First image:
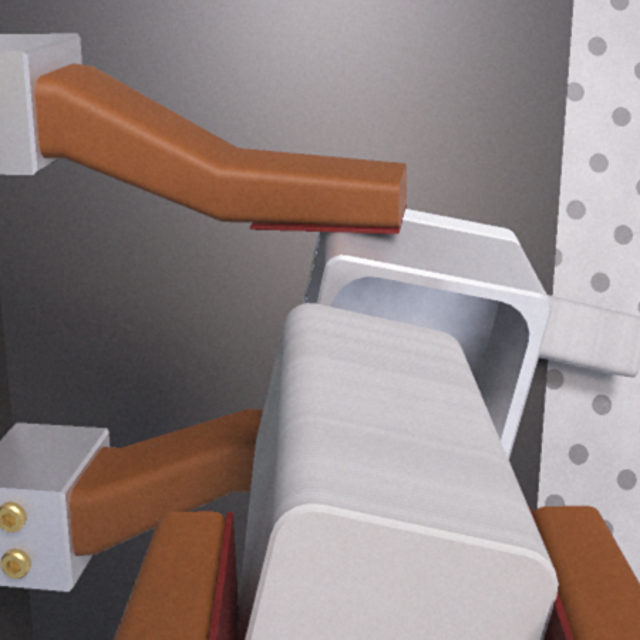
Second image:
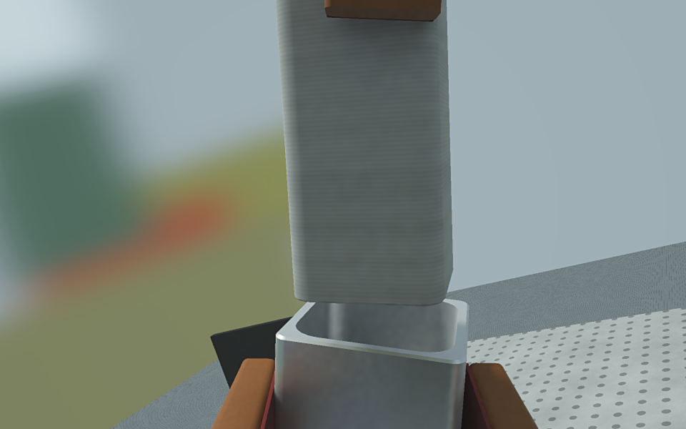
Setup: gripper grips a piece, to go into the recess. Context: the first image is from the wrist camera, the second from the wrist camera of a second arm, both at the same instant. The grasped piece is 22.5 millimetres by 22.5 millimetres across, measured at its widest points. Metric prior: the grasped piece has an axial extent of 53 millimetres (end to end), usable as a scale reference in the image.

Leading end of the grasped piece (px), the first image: (357, 401)
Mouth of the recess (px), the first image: (416, 379)
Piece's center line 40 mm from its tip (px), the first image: (379, 572)
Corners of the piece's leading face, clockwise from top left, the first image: (289, 297), (468, 336), (423, 501), (250, 463)
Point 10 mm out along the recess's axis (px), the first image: (423, 416)
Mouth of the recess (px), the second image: (381, 316)
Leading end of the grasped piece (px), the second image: (378, 283)
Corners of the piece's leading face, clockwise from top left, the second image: (288, 302), (331, 265), (454, 266), (443, 308)
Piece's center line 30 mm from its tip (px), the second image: (370, 93)
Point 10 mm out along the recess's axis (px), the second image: (384, 261)
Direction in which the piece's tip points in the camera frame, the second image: [0.05, 0.99, 0.13]
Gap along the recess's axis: 8.4 mm
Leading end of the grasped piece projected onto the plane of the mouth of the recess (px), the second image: (375, 333)
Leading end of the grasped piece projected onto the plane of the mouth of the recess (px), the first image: (355, 371)
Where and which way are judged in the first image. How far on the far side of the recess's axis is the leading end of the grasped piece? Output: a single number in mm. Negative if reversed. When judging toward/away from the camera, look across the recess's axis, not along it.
-2.3
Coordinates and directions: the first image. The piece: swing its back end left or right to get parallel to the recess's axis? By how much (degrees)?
Left, 1°
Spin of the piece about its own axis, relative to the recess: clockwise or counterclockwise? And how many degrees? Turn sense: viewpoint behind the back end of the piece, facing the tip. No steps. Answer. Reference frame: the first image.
Clockwise, 1°
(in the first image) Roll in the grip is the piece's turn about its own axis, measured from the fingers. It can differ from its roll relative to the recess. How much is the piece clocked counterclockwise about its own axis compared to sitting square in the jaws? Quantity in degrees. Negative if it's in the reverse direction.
-15
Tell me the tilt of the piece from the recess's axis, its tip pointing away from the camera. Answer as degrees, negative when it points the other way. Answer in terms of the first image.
5
